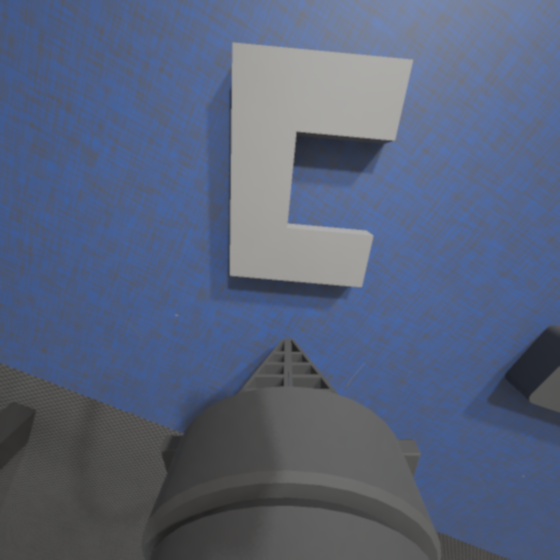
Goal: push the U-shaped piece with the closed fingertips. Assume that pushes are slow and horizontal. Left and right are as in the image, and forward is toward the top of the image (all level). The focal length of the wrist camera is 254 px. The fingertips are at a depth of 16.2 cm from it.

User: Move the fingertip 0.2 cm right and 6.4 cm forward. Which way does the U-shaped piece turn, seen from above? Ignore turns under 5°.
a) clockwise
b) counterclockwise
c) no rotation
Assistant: c
